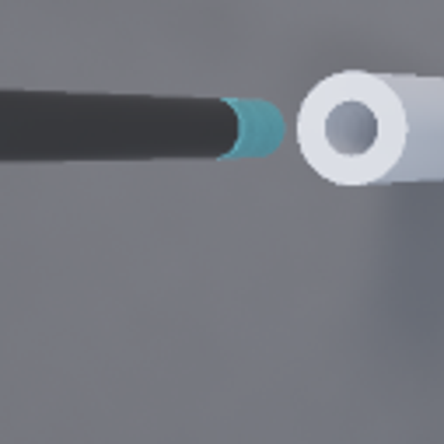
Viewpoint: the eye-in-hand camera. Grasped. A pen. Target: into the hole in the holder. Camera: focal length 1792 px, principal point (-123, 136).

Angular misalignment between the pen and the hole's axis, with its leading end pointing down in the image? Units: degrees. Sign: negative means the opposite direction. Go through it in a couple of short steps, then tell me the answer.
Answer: Leading end at (260, 128)
50 mm back along its center line: (48, 126)
If it were straight, that would be at (51, 128)
The difference has a component of 2.2 px up in the image
At about 9.96 px/mm, that's 2.2 / 9.96 = 0.2 mm
Its tail end leans asin(0.2 / 50) = 0° that way
Answer: 0
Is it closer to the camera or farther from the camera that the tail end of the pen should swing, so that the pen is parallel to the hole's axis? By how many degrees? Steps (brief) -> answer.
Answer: If it were straight, the pen would be seen about 24° from end-on
It's seen about 25° from end-on
Its tail end leans 25 - 24 = 1° farther from the camera, so its leading end points closer to the camera
Answer: closer, 1°
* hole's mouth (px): (351, 128)
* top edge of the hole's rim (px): (351, 100)
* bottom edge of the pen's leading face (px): (260, 149)
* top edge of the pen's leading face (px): (260, 107)
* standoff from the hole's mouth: 29.1 mm
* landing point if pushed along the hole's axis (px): (350, 128)
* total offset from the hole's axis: 0.0 mm
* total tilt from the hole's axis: 0°
